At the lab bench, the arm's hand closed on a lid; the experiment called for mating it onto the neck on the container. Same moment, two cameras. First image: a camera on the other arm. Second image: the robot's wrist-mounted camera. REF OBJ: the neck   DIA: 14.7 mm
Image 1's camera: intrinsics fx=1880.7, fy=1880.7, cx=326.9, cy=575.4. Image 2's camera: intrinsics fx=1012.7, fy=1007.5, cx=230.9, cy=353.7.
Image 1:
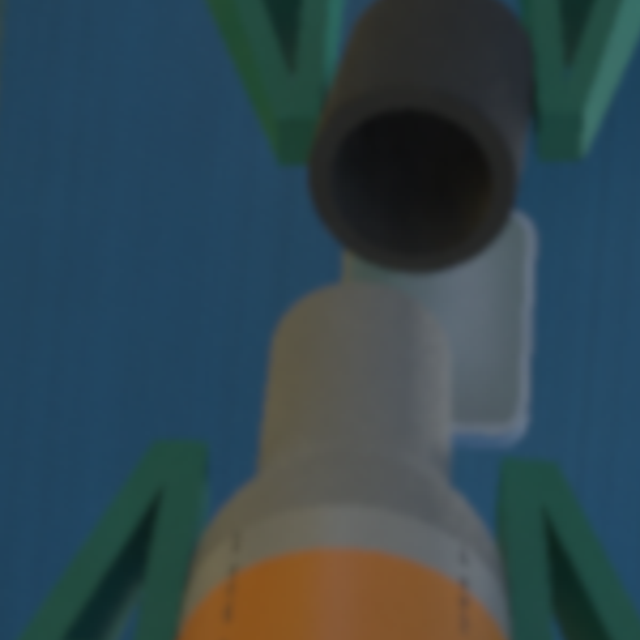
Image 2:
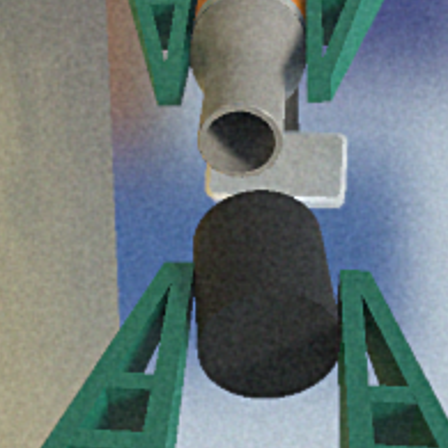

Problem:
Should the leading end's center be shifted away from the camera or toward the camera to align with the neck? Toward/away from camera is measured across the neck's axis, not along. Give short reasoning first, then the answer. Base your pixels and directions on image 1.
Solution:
Leading end at (411, 184), neck at (360, 356)
Gap along the axis ≈ 26.0 mm
Pushed straight on, it lands at (407, 343)
Its miss has a component of 14.7 px toward the camera
Scale that way ≈ 10.13 px/mm
Offset = 14.7 / 10.13 = 1.5 mm
Final answer: away
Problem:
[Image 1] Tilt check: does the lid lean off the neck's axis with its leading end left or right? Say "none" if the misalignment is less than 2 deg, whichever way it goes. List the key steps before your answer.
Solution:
Leading end at (411, 184)
20 mm back along its center line: (435, 87)
If it were straight, that would be at (413, 84)
The difference has a component of 22.0 px right
At about 9.98 px/mm, that's 22.0 / 9.98 = 2.2 mm
Its tail end leans asin(2.2 / 20) = 6° that way, so its leading end points left
Final answer: left
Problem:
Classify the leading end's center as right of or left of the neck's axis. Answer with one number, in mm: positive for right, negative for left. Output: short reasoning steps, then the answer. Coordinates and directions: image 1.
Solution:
Leading end at (411, 184), neck at (360, 356)
Gap along the axis ≈ 26.0 mm
Pushed straight on, it lands at (407, 343)
Its miss has a component of 47.0 px right
Scale that way ≈ 12.17 px/mm
Offset = 47.0 / 12.17 = 3.9 mm
Final answer: +3.9
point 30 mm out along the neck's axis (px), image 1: (370, 175)
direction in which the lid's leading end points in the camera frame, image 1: [-0.15, 0.64, -0.75]
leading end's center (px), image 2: (257, 242)
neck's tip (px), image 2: (240, 142)
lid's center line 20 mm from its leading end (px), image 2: (267, 330)
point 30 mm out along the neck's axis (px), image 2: (230, 251)
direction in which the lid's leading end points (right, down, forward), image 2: [-0.05, -0.68, 0.73]
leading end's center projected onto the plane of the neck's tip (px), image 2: (263, 149)
